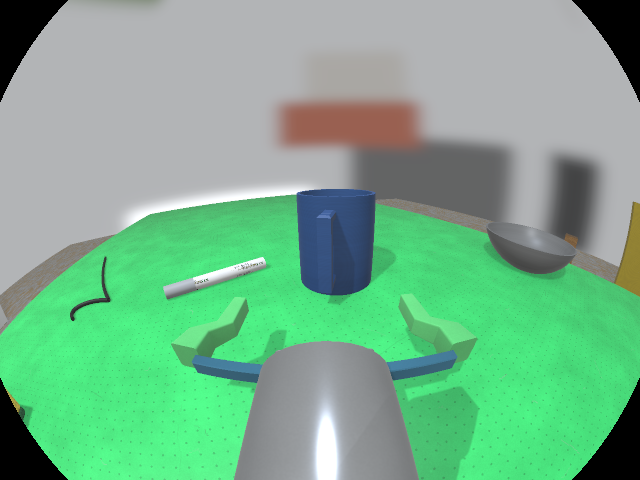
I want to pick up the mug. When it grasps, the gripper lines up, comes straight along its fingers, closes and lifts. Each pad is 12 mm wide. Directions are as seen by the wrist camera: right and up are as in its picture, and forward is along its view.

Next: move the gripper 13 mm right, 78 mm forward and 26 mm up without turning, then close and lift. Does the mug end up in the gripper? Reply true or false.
true
